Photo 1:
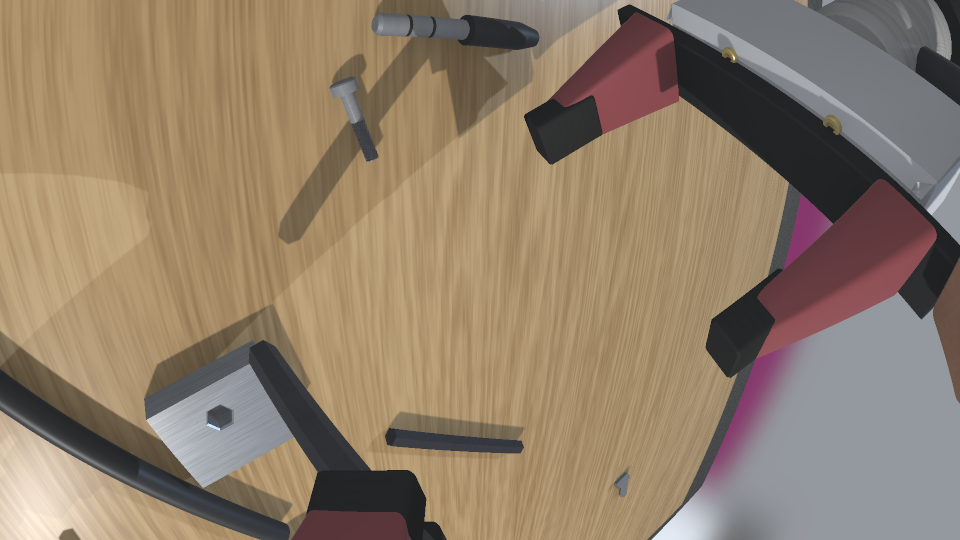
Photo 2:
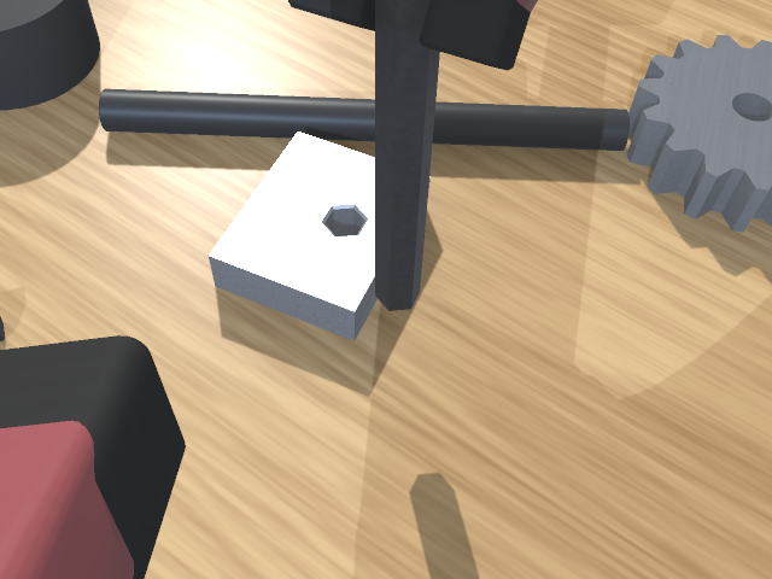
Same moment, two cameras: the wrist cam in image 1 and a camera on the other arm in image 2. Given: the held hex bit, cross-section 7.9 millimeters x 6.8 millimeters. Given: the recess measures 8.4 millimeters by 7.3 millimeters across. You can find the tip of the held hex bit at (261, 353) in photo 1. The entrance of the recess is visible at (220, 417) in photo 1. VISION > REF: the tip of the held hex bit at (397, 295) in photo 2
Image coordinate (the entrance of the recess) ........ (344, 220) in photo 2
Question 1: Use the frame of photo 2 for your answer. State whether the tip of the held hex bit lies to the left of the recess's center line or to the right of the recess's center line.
Right
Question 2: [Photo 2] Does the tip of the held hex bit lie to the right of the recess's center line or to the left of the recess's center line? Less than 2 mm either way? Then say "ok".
Right
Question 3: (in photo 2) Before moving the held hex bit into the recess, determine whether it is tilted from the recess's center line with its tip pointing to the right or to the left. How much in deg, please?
Right, 1 deg
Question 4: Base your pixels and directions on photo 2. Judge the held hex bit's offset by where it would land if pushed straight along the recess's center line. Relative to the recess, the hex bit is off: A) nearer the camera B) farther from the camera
A
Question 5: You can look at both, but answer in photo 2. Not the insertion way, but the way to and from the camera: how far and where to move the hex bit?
26 mm farther from the camera
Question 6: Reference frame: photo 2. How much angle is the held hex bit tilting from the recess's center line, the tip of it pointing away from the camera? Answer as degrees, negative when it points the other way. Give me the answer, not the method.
3
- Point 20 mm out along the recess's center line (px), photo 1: (236, 463)
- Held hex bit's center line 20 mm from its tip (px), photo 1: (289, 396)
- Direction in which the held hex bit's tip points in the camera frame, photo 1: [-0.65, -0.32, 0.69]
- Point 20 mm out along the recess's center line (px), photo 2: (344, 150)
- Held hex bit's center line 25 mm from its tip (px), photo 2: (401, 205)
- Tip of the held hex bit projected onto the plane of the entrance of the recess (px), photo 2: (394, 330)
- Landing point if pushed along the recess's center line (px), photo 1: (251, 332)
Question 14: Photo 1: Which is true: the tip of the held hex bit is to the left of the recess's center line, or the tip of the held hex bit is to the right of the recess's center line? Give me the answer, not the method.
Right
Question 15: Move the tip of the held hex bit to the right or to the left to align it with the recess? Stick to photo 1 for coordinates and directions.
Left
